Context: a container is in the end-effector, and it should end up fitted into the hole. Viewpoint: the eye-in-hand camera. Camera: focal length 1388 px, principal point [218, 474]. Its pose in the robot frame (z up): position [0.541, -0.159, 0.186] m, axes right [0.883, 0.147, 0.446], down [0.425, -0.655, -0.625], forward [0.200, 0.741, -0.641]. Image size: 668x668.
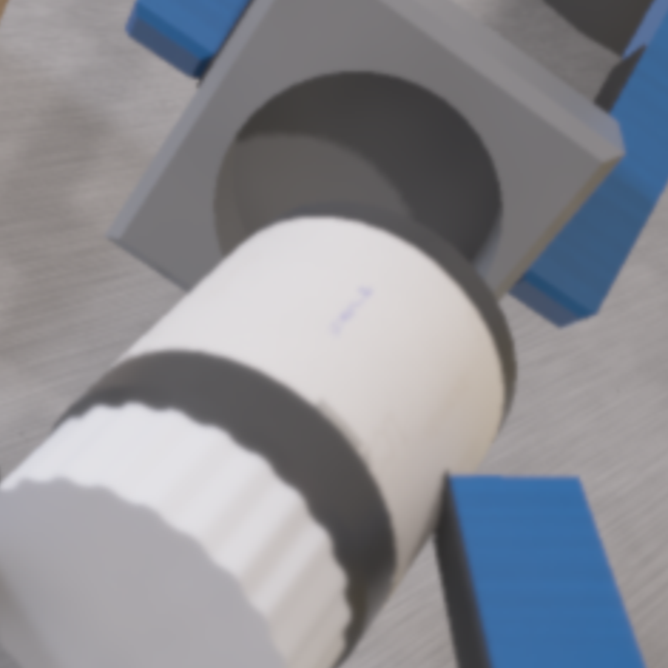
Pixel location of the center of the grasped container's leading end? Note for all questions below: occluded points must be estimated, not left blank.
[373, 337]
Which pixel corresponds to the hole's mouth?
[355, 216]
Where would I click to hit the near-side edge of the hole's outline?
[388, 74]
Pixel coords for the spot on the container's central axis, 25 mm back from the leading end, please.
[277, 450]
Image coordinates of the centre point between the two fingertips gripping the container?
[219, 504]
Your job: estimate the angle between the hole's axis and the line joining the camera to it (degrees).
20
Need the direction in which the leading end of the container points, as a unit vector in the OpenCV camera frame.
[0.49, -0.56, 0.67]
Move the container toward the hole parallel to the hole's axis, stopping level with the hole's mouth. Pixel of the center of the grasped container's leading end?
[393, 237]
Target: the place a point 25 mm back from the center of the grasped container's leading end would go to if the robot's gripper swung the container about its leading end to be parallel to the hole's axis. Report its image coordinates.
[353, 433]
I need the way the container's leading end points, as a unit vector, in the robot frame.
[0.33, 0.93, 0.14]
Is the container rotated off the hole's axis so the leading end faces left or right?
Right
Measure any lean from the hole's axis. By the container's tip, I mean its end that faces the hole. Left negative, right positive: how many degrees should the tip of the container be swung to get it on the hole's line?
-18°
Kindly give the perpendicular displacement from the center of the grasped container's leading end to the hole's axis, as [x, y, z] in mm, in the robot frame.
[-6.2, 0.7, -0.3]
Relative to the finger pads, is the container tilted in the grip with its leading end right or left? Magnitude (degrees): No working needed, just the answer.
29 degrees right
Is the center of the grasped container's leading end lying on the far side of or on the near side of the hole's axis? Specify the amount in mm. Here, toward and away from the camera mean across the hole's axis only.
1.8 mm to the far side
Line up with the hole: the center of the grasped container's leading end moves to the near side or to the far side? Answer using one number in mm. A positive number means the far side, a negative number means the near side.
-1.8
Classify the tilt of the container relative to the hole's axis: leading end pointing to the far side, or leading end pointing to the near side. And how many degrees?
12 degrees to the near side
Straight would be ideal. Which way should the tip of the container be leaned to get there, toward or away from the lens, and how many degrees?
Away from the lens, 12°
